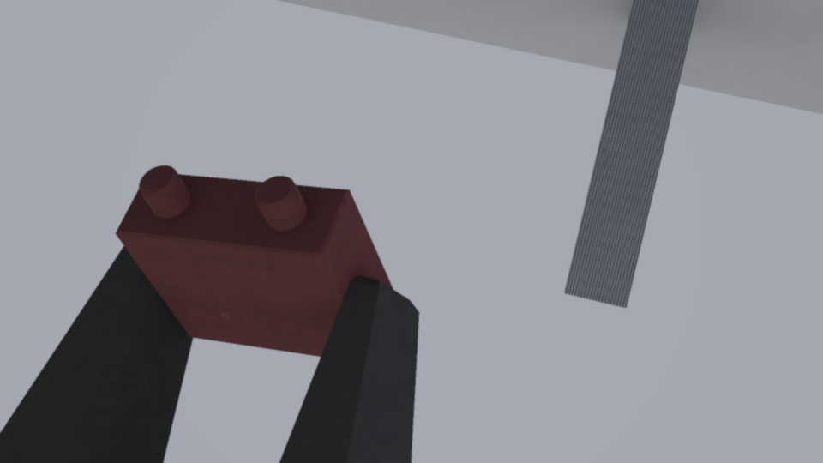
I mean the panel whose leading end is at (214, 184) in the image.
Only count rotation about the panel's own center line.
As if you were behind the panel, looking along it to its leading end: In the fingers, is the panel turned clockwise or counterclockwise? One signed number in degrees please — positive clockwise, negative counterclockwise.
6.5
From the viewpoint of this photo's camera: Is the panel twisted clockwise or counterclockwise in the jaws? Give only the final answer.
Counterclockwise
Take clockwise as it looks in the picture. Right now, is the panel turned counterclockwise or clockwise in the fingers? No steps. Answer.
Counterclockwise
